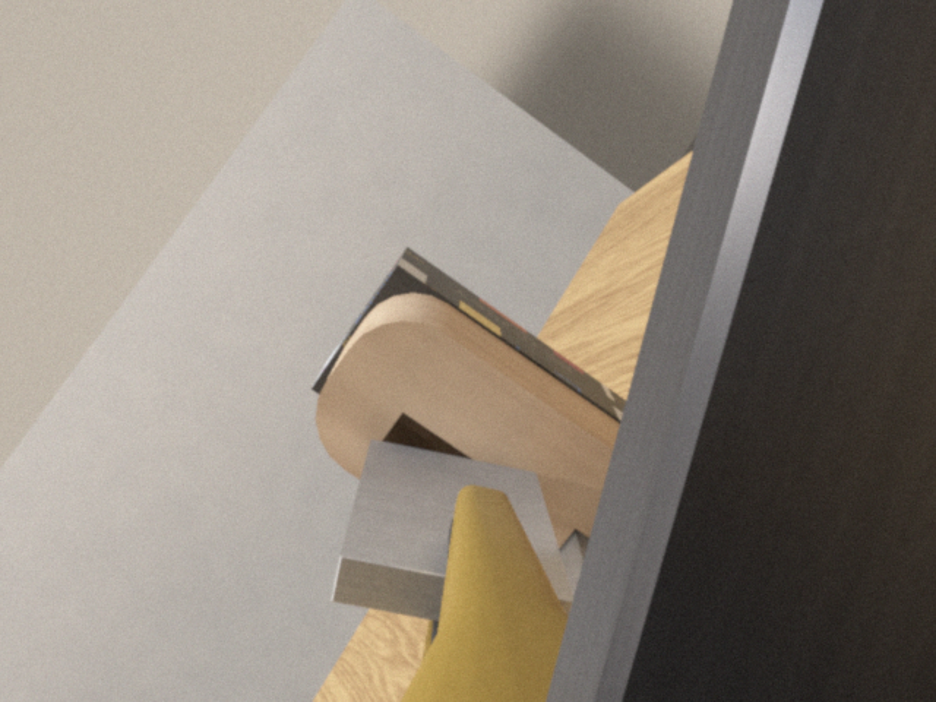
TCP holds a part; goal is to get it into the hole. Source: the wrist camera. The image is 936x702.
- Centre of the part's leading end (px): [450, 472]
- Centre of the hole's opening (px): [462, 477]
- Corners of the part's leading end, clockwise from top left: [370, 438], [535, 472], [527, 505], [363, 472]
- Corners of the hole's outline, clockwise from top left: [402, 412], [545, 508], [519, 541], [377, 446]
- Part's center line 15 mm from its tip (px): [450, 504]
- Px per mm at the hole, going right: 6.0
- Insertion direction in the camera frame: [0.00, -0.23, 0.97]
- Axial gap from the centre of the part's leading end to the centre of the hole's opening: 1.6 mm
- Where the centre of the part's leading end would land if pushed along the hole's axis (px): [450, 468]
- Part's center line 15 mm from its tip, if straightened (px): [448, 507]
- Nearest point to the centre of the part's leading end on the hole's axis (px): [462, 481]
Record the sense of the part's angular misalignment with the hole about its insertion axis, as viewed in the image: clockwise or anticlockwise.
anticlockwise
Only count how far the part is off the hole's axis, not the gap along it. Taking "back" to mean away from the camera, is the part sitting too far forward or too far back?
too far forward
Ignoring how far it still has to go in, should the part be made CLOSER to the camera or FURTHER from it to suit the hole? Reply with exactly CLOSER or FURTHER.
FURTHER
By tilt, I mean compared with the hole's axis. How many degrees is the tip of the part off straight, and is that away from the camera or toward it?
2°, away from the camera
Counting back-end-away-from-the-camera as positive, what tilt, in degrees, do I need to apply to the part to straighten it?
2 degrees
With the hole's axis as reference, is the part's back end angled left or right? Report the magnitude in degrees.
Right, 1°
